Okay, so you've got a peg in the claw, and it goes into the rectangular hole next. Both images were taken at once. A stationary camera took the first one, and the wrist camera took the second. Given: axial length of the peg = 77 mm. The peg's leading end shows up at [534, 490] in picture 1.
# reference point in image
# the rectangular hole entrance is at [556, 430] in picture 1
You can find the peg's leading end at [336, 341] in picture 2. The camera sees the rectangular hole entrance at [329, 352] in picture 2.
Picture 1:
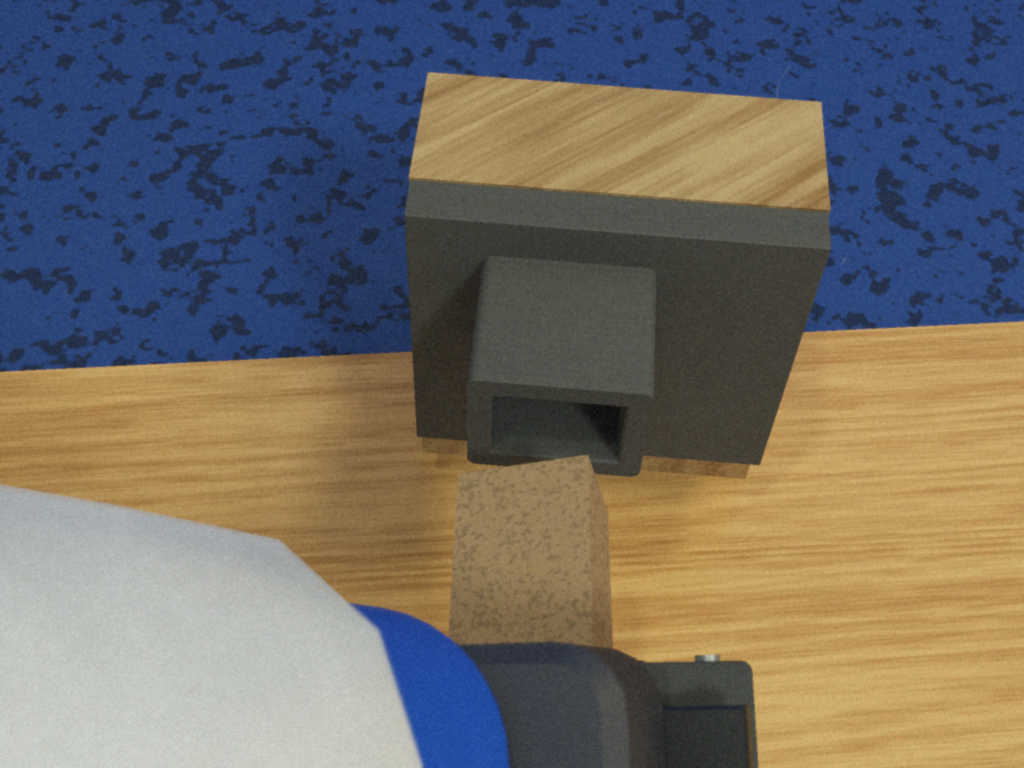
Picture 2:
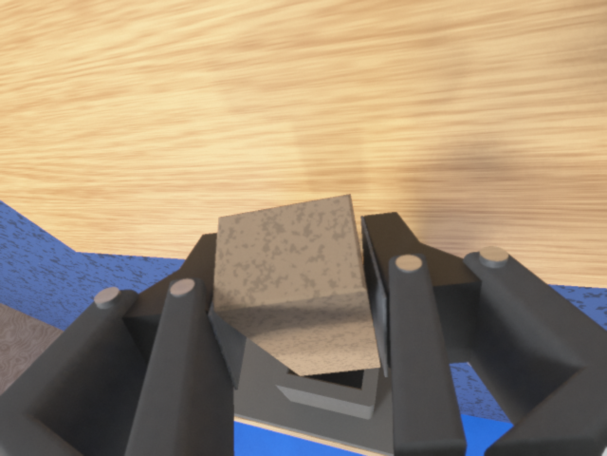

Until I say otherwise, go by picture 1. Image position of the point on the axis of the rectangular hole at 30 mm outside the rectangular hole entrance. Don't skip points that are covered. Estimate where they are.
[547, 545]

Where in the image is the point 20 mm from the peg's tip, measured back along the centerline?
[533, 567]

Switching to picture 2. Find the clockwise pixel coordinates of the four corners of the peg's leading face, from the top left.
[298, 320], [369, 311], [378, 365], [302, 374]

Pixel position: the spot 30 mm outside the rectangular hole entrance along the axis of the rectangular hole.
[322, 328]

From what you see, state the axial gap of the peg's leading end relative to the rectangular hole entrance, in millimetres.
16.4

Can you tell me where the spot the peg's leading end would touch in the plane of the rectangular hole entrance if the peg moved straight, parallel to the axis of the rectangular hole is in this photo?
[338, 354]

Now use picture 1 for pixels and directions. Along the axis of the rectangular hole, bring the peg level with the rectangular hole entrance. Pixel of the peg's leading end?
[539, 429]

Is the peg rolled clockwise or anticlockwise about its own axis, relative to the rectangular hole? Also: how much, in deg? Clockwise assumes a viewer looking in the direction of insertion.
16° anticlockwise

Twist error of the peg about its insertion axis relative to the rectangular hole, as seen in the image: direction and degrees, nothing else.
counterclockwise 16°

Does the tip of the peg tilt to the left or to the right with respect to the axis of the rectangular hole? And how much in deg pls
4° left

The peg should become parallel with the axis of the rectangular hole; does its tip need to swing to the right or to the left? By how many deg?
4° right

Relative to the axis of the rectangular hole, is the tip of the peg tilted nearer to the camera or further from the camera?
further

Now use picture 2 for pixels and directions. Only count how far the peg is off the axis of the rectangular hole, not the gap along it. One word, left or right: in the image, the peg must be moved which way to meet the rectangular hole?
left

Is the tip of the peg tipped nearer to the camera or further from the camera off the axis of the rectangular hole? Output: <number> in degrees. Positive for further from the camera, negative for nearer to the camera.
3
